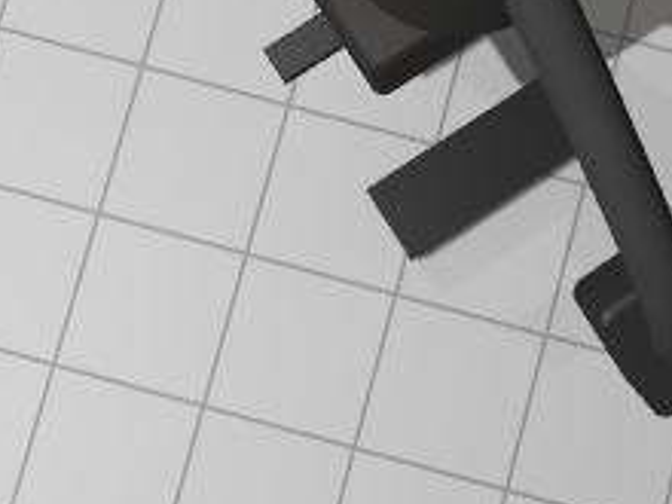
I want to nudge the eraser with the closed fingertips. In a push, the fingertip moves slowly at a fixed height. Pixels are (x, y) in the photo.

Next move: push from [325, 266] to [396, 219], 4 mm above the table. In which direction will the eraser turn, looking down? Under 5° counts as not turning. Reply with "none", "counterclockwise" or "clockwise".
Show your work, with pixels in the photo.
In the photo, it goes mostly right.
The center of mass is at [474, 169].
The push's line passes through the center of mass.
Pushing right, through the center of mass, slides it with almost no turn.
Answer: none
